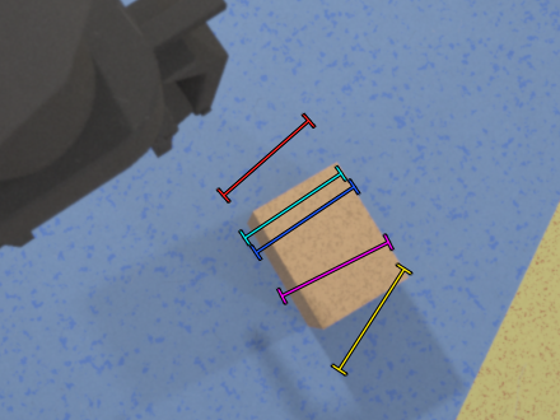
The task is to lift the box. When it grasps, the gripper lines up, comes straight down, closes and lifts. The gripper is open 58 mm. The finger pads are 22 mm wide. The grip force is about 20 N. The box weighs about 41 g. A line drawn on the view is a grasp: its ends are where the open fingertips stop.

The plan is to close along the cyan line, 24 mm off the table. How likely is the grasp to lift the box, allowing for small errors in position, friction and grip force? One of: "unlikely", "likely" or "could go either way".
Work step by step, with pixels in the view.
Open fingertips: [244, 237] and [341, 173]
Way in: clear.
The fingers overlap it by 36 mm from their tips.
Width at the pads: 45 mm
Once gripped, the pads press on it head-on.
Weight: about 41 g
Center of mass: [321, 248], 26 mm horizontally from the middle of where it's gripped
The pads can hold that.
Answer: likely
